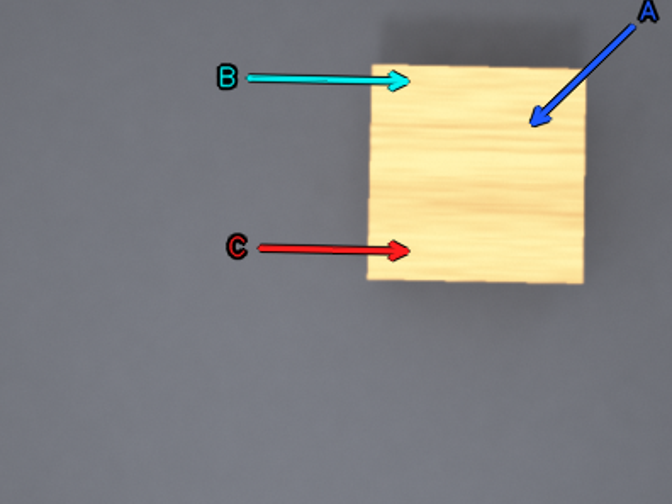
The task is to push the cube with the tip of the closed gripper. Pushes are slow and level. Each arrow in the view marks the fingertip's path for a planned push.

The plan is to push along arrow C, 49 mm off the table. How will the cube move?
It slides, and turns counterclockwise by about 20° (seen from above).
